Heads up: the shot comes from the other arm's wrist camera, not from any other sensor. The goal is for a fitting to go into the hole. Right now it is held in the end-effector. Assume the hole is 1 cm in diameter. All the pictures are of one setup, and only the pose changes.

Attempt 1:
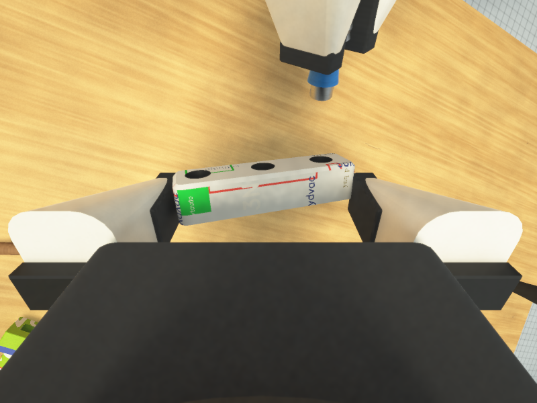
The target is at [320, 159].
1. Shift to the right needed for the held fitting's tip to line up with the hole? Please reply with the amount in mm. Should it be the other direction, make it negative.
1.4

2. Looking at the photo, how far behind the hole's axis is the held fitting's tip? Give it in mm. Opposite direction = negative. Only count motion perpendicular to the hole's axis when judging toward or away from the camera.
-2.2

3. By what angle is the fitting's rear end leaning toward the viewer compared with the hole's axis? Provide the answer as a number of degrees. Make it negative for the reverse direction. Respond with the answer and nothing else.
19.8

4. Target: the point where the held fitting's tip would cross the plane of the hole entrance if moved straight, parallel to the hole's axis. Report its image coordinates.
[317, 160]

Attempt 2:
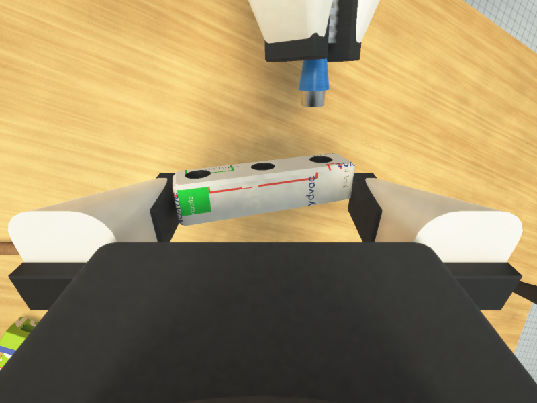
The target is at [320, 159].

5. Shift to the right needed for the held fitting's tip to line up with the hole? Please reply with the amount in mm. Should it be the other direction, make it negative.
4.3

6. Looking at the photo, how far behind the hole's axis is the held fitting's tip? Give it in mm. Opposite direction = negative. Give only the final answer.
-6.5

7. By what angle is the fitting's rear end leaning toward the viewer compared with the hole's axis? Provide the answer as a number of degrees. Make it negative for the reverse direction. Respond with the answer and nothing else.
2.8

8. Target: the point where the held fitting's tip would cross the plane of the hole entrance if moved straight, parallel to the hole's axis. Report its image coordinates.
[310, 163]

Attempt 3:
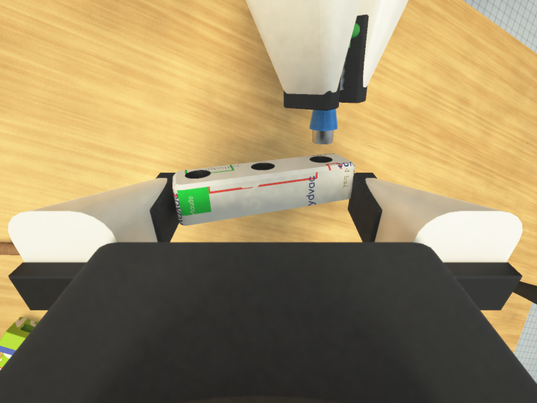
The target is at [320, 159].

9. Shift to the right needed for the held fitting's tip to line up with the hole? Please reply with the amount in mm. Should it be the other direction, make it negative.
-0.3

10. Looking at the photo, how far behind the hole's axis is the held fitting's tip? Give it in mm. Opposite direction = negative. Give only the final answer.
-0.1

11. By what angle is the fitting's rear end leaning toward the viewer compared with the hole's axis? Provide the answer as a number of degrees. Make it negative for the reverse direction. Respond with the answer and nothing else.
-0.1

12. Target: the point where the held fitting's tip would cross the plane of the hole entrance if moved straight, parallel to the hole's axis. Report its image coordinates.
[321, 159]

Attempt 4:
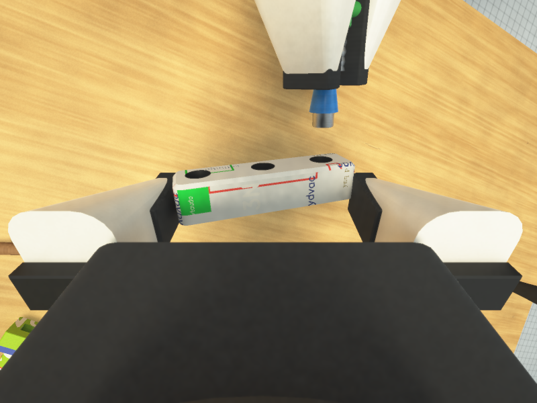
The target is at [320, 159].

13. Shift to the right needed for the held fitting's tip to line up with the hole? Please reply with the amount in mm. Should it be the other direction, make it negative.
0.0

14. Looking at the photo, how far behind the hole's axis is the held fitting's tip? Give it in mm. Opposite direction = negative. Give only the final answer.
0.0

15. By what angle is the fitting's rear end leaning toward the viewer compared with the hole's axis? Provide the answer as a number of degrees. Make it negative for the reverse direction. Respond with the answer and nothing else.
0.0

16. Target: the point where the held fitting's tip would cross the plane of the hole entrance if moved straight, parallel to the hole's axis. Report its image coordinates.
[320, 159]

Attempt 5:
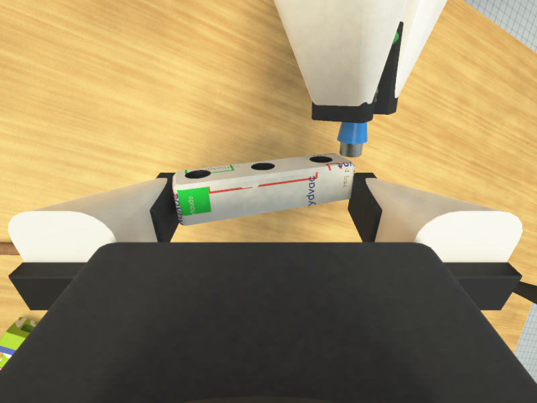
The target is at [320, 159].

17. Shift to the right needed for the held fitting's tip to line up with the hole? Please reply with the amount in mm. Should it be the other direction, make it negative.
-11.9

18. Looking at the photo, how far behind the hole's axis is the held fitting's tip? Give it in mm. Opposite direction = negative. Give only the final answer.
-5.0

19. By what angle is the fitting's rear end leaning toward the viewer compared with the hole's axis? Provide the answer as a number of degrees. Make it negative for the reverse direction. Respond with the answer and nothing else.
2.4

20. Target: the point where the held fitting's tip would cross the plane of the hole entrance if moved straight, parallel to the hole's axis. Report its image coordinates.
[349, 164]

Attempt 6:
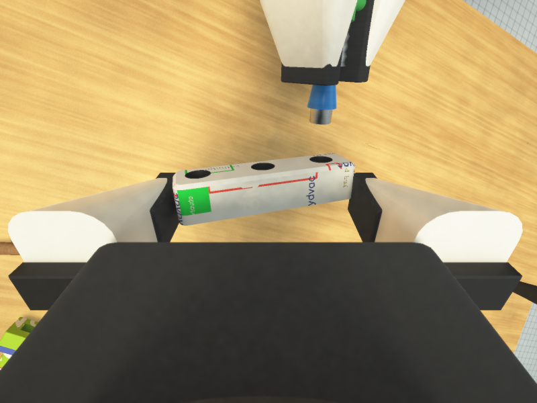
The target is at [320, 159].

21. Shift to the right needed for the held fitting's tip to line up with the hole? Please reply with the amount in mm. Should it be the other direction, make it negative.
1.1

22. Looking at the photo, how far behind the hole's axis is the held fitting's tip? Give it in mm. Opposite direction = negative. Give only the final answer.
-1.8

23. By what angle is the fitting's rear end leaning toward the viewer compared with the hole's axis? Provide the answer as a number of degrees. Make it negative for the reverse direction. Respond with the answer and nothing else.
1.2

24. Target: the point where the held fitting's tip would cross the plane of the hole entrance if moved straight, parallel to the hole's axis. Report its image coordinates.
[318, 160]

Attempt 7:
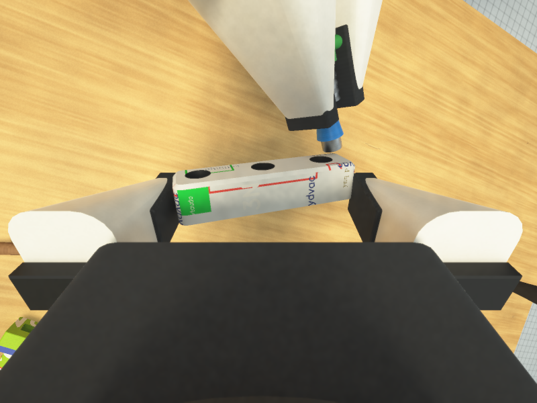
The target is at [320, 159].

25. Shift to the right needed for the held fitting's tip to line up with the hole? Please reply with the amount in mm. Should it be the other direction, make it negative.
-4.7

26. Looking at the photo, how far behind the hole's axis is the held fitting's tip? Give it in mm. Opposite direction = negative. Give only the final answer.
6.4

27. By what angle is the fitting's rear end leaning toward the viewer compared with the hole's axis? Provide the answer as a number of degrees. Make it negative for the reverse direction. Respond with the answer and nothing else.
6.5

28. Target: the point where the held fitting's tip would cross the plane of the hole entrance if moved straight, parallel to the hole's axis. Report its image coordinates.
[332, 155]
